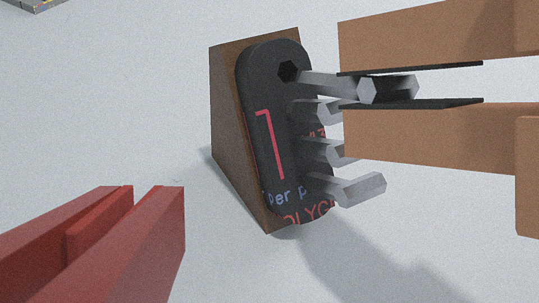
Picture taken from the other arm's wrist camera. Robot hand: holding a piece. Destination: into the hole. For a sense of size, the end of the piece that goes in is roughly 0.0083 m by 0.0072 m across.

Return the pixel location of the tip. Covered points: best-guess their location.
(306, 81)
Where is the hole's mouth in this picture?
(287, 71)
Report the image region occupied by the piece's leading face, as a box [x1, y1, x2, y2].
[298, 71, 314, 90]
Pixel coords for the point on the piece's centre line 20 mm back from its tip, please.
(343, 85)
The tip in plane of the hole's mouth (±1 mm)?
No
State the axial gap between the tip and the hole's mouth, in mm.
12
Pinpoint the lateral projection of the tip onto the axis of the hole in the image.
(304, 70)
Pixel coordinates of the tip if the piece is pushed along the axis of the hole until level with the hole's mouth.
(289, 82)
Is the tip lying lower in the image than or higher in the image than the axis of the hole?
Lower
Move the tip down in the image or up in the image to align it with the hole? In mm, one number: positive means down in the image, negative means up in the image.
-4
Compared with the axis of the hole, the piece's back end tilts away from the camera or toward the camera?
Away
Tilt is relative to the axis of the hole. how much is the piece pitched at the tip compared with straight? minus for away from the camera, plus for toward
+3.4°
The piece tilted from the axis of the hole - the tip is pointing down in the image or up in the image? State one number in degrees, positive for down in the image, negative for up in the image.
-5.9
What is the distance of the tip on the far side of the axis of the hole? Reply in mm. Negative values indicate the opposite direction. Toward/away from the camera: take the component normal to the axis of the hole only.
1
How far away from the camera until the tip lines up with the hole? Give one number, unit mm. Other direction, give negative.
-1
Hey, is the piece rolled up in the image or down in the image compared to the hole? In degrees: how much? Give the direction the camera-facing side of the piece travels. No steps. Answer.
9.3 deg up
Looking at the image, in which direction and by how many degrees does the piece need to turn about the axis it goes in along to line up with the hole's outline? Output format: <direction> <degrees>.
counterclockwise 9.3
